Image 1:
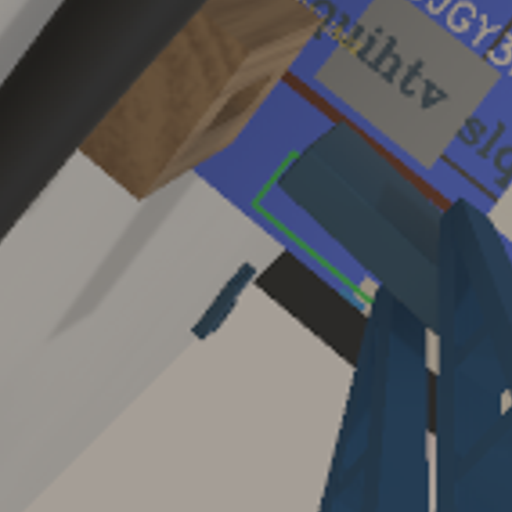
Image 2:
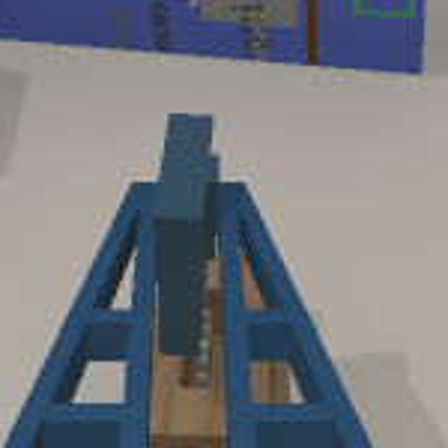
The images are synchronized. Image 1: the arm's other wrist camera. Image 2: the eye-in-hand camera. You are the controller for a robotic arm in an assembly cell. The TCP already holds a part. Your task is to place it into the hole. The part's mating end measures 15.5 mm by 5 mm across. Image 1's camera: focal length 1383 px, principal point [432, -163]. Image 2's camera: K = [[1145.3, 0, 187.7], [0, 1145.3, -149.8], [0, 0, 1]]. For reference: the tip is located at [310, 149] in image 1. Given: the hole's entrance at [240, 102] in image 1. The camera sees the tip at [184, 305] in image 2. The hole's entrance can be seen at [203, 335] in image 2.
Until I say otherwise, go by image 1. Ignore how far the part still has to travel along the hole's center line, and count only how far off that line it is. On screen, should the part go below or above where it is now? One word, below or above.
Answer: below
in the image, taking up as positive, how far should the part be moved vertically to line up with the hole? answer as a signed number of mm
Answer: -0.8 mm
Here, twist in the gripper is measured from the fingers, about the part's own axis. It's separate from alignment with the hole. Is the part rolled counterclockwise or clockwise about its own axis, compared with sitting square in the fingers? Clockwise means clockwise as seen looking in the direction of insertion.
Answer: clockwise
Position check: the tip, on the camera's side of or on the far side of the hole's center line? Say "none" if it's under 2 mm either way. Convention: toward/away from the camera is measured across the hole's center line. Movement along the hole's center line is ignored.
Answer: camera's side
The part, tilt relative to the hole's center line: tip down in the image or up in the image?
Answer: up
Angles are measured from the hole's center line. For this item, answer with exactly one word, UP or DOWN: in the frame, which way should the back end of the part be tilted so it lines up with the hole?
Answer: UP
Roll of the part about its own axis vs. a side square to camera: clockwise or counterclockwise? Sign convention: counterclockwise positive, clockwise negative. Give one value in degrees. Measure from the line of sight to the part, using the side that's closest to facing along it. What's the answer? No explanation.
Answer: 17
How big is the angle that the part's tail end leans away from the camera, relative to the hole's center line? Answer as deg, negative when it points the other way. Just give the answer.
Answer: 2
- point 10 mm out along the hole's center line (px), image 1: [314, 163]
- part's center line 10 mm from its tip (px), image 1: [382, 217]
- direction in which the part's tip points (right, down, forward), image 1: [-0.74, -0.66, 0.13]
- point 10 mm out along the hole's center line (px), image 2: [198, 284]
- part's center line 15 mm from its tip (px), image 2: [184, 221]
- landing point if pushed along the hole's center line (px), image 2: [189, 352]
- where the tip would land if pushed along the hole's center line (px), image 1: [242, 93]
